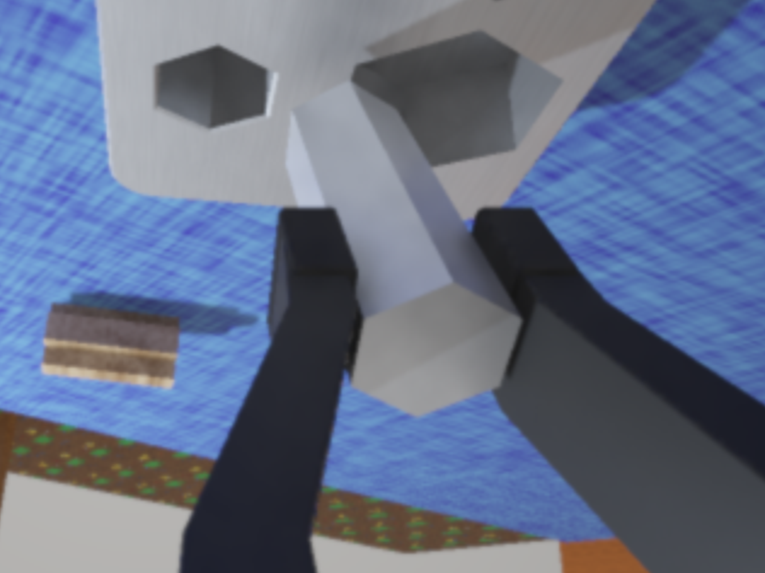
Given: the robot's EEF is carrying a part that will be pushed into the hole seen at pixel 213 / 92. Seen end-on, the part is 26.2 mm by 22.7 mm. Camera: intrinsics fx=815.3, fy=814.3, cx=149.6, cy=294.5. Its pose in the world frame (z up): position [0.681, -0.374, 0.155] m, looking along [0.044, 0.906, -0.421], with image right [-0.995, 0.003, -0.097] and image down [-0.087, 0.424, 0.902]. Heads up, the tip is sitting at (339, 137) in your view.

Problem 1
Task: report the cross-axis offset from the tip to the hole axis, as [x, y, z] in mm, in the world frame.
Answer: [28.6, 4.0, 0.0]
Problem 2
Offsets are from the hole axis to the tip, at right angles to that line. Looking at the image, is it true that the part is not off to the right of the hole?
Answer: No
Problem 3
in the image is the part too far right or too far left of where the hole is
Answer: too far right
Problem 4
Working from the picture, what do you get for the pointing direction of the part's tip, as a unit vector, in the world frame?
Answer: [0.09, 0.48, -0.87]
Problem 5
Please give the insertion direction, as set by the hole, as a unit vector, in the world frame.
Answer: [0.00, 0.00, -1.00]
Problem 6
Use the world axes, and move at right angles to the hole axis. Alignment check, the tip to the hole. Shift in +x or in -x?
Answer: +x
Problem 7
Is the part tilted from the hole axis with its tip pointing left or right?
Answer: left
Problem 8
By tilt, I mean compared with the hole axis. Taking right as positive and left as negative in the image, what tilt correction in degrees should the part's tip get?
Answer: 8°
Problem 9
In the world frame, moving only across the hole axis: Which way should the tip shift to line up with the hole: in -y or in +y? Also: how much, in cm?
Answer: +y, 0.4 cm
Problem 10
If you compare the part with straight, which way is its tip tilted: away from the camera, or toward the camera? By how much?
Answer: Away from the camera, 28 degrees
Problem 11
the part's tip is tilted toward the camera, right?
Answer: no
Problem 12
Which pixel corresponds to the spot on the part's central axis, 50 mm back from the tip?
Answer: (394, 263)
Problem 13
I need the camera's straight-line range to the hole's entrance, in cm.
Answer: 19.7 cm
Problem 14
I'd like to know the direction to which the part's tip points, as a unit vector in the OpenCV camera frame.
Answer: [0.00, -0.59, 0.81]
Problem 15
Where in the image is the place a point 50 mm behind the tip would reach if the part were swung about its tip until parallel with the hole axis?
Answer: (340, 346)
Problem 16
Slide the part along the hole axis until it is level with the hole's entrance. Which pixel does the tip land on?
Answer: (339, 90)
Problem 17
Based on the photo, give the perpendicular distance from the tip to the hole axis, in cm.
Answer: 2.9 cm
